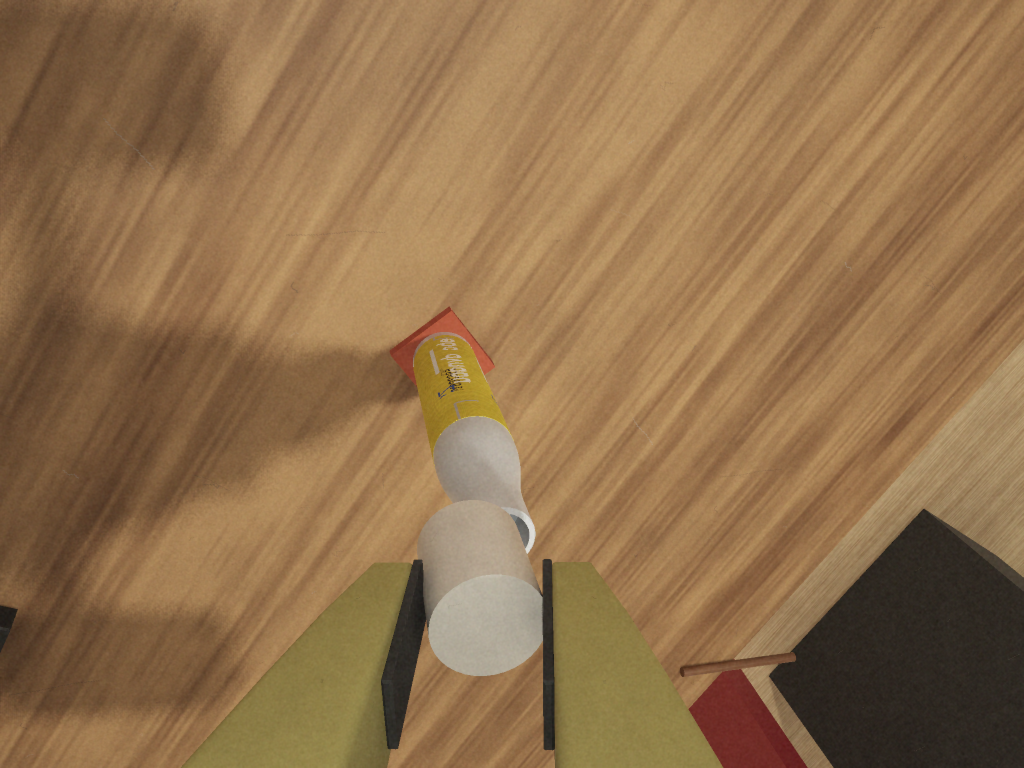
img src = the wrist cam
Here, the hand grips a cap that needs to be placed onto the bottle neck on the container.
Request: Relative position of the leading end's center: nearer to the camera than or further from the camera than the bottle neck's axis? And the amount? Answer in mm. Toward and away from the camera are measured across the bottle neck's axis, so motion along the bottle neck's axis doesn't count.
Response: Nearer, 6.8 mm

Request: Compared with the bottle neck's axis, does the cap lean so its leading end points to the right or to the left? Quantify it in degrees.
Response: 0 deg

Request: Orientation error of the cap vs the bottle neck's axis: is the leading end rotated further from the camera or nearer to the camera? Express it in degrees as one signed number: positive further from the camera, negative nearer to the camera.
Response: 0
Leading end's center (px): (468, 545)
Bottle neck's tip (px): (502, 538)
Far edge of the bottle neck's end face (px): (509, 565)
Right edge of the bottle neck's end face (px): (534, 528)
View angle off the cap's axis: 33 deg
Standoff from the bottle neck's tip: 9.4 mm
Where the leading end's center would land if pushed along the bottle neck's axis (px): (462, 520)
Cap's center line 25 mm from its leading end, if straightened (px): (488, 625)
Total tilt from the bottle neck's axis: 0 deg
